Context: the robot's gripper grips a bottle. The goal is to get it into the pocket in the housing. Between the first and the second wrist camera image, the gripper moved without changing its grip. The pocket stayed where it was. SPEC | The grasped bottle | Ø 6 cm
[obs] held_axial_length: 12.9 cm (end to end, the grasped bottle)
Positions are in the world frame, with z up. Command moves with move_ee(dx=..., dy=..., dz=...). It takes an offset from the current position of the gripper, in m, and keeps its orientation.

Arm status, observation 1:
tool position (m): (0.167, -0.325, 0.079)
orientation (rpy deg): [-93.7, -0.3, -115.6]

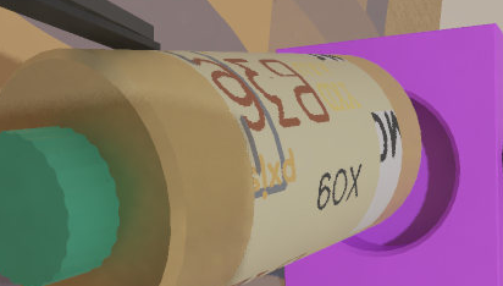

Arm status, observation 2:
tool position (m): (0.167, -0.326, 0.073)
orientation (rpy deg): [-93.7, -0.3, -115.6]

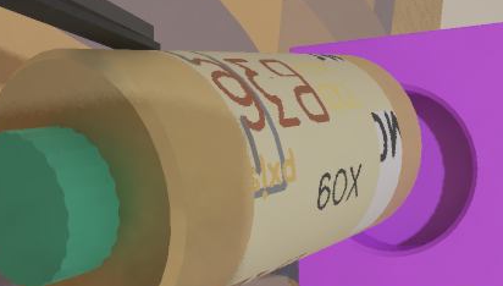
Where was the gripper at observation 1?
(0.167, -0.325, 0.079)
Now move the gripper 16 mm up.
move_ee(dx=0.000, dy=0.000, dz=0.016)
